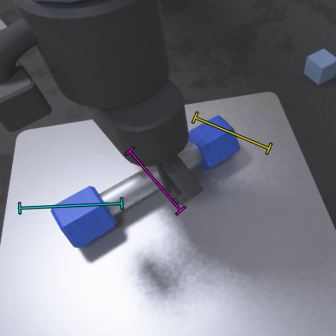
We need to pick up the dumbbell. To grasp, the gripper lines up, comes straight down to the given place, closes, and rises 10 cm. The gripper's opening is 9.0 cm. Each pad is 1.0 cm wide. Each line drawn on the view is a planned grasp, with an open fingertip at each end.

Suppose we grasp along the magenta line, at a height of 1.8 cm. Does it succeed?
Yes
